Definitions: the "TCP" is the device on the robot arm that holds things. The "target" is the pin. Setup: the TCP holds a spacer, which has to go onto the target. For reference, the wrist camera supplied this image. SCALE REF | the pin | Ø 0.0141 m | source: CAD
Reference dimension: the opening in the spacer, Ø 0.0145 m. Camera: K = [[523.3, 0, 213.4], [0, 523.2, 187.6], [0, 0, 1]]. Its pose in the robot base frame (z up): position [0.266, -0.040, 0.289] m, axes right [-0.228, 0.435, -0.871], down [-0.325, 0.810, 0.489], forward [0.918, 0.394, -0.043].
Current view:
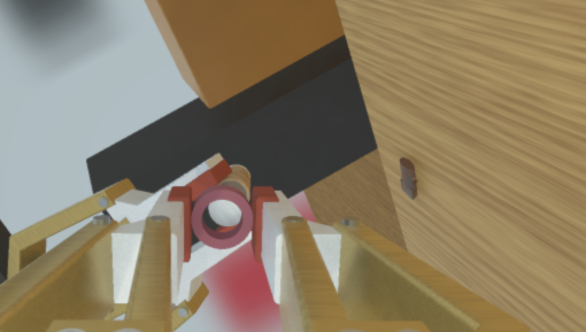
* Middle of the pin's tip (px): (227, 207)
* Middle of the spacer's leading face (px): (221, 213)
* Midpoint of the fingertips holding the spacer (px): (221, 216)
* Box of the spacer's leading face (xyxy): [192, 184, 251, 241]
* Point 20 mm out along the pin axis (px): (224, 216)
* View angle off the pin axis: 9 degrees
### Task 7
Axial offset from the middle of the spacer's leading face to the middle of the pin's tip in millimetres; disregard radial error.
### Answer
Can't tell exactly when looking along the axis: roughly 0 to 11 mm. A look from the side would settle it.
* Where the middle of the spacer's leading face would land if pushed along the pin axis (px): (222, 212)
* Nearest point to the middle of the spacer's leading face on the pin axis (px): (227, 209)
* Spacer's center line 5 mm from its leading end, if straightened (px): (220, 215)
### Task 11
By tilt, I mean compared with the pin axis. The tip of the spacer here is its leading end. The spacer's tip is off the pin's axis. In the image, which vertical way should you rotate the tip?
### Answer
Down
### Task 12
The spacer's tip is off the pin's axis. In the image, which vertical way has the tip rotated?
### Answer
Up
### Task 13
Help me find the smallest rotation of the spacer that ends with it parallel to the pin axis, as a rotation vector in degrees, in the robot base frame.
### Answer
[1, 1, 7]
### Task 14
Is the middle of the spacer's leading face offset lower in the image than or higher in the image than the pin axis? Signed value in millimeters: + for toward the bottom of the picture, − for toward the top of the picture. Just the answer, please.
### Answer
+1.6
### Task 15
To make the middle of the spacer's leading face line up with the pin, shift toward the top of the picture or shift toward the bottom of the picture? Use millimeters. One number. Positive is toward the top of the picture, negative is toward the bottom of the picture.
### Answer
+1.6
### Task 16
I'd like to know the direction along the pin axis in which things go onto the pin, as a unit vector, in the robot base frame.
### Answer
[0.93, 0.33, -0.16]
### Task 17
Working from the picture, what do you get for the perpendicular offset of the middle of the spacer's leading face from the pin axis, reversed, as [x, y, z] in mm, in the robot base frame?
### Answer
[-0.2, -0.6, -2.5]
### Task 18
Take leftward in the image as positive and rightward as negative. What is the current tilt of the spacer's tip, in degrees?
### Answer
4°
